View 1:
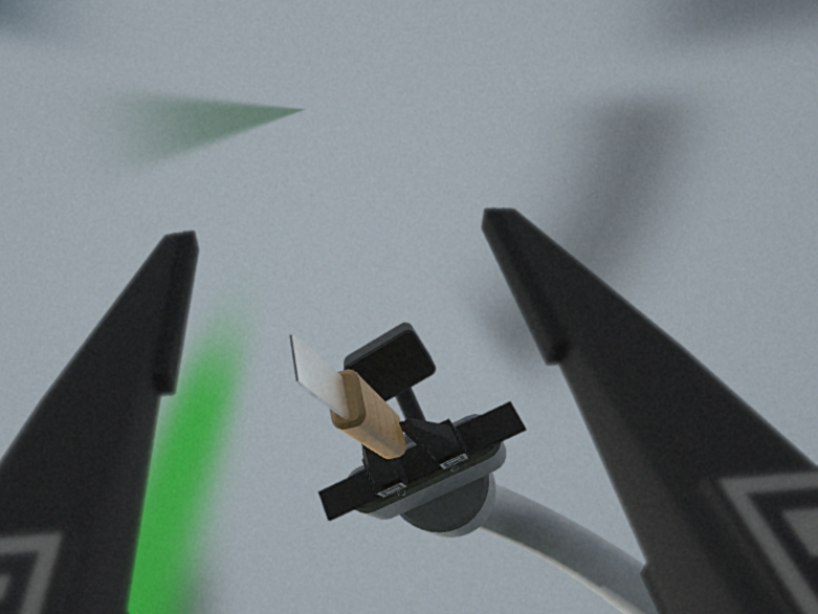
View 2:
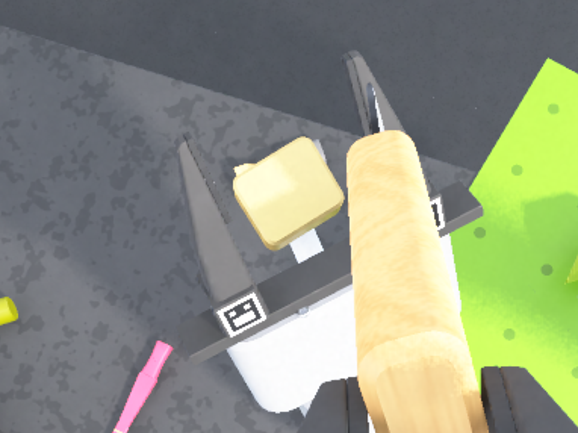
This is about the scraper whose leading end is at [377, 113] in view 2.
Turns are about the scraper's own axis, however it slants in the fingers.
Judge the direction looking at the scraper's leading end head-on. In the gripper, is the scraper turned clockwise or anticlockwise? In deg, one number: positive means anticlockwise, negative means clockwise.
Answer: -12
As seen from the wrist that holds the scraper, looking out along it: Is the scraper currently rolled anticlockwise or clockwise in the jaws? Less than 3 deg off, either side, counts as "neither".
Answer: anticlockwise
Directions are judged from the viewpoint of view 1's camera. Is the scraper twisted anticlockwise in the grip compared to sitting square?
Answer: no
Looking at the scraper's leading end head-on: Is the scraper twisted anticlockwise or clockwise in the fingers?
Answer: clockwise
